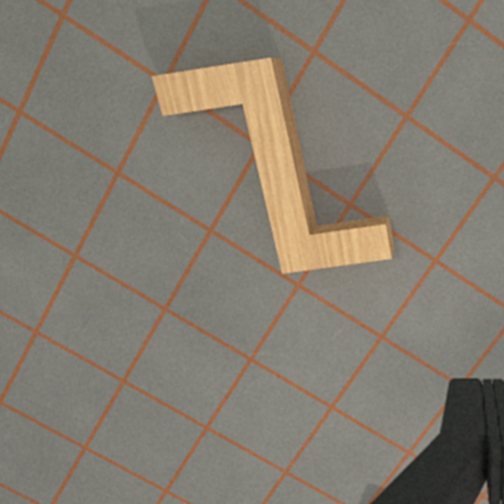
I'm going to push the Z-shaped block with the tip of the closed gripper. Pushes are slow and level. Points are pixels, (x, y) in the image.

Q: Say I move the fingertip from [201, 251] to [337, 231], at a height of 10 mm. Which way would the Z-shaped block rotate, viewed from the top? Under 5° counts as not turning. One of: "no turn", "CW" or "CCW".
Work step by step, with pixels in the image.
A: In the image, it goes mostly right.
The center of mass is at [282, 168].
The push's line passes below the center of mass.
Pushing right, below the center of mass, turns it counterclockwise.
Answer: CCW
